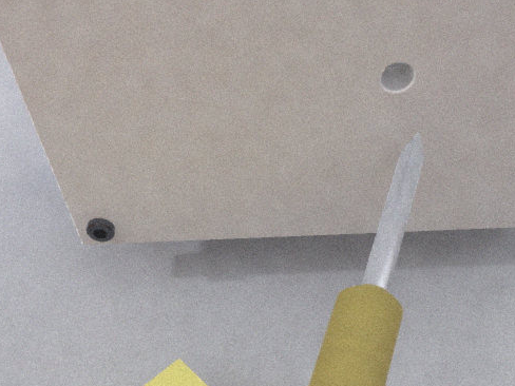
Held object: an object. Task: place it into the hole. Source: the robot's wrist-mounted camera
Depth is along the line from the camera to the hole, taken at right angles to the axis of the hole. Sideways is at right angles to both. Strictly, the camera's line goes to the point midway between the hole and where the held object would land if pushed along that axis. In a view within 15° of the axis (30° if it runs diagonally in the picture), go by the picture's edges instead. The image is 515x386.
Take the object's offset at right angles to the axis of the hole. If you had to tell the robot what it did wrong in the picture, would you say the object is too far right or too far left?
I'd say it's too far right.
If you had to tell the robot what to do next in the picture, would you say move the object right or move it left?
I'd say move it left.
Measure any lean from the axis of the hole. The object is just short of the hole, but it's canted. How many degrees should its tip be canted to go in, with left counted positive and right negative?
+18°
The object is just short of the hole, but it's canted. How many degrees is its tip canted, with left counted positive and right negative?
-18°
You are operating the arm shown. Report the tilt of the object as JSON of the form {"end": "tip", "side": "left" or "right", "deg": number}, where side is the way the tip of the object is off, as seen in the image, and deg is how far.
{"end": "tip", "side": "right", "deg": 18}
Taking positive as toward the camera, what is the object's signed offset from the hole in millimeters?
-11.0 mm
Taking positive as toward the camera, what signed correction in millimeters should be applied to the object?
+11.0 mm
